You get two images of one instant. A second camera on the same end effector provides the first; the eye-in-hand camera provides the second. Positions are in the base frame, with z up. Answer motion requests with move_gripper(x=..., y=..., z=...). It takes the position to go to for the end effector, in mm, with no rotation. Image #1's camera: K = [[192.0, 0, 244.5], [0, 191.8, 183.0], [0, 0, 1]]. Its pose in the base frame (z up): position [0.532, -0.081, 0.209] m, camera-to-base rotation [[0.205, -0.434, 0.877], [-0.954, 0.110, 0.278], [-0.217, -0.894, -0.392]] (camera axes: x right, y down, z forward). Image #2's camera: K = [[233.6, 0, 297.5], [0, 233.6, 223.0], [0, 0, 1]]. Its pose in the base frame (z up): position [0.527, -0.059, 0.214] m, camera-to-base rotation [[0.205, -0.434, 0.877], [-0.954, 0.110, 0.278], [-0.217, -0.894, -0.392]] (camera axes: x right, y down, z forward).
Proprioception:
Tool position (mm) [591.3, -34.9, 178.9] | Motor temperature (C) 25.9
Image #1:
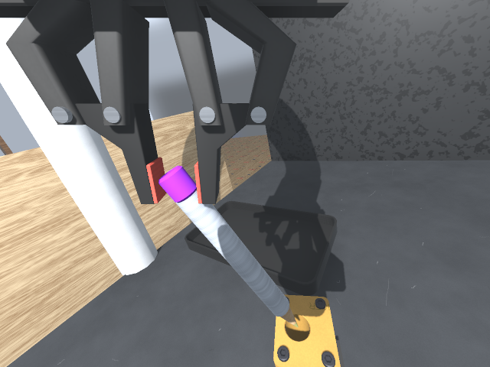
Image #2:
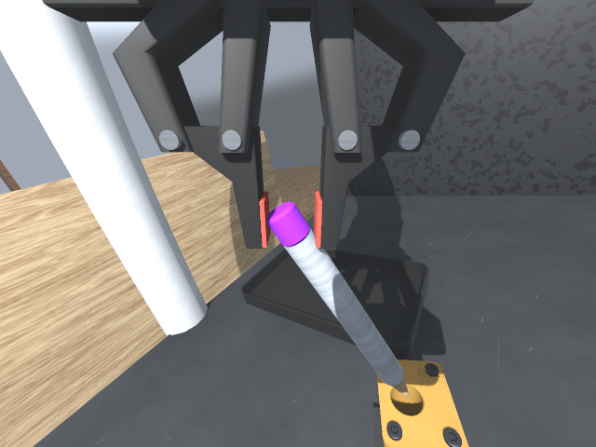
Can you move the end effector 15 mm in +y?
move_gripper(x=591.3, y=-19.9, z=178.9)

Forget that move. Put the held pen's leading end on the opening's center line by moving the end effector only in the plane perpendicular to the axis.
move_gripper(x=594.5, y=-34.2, z=178.9)
